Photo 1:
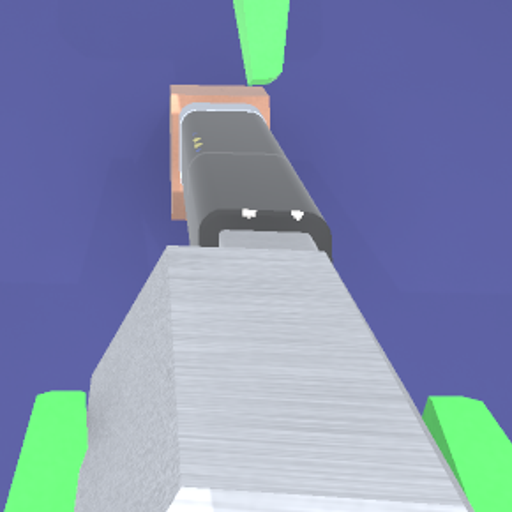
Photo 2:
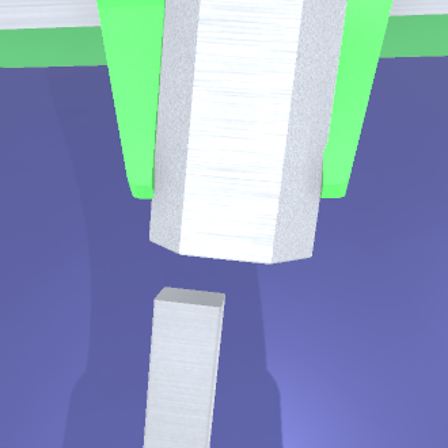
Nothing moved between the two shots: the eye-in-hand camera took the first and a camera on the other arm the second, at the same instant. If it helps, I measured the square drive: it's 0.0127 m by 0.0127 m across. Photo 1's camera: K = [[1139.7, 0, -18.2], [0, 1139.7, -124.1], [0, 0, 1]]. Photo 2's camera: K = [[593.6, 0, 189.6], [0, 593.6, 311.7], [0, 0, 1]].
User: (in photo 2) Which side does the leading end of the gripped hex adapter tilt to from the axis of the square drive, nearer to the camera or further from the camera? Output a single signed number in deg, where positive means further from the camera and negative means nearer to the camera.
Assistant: 0

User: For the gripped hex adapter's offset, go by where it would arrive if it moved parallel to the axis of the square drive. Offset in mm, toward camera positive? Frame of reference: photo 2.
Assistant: 4.7 mm

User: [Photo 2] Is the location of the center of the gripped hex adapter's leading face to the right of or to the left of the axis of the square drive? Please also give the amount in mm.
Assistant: 6.3 mm right

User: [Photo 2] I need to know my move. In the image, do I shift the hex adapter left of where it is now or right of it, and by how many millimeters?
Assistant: Left of it, 6.3 mm

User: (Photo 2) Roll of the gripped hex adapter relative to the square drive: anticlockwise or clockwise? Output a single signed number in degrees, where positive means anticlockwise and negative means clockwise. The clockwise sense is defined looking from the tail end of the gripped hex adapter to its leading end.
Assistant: 0

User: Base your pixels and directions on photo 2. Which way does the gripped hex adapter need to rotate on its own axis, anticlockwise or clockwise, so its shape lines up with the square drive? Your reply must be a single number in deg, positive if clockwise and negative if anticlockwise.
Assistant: 0
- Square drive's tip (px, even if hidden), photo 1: (302, 388)
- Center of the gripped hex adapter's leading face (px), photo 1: (246, 383)
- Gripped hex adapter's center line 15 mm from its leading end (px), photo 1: (261, 453)
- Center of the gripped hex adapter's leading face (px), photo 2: (229, 249)
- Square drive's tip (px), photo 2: (191, 296)
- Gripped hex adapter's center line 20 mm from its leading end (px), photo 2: (240, 136)
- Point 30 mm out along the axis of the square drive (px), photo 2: (205, 137)
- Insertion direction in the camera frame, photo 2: [-0.09, 0.97, 0.24]
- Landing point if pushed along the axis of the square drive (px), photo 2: (223, 304)
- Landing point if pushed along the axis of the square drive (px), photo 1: (238, 344)

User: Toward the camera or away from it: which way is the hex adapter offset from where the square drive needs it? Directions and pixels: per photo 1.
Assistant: Toward
